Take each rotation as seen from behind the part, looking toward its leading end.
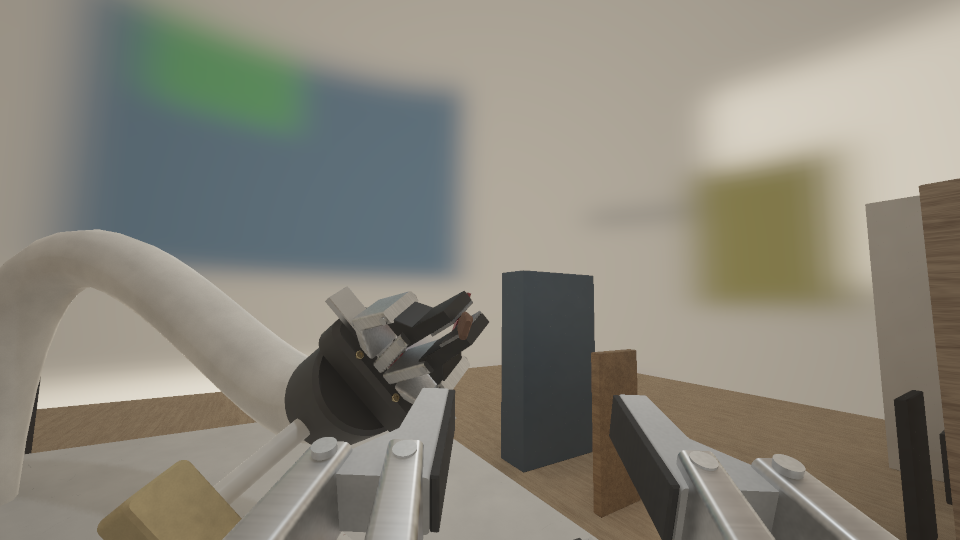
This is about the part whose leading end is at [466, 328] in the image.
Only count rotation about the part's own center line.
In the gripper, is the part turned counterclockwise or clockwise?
clockwise
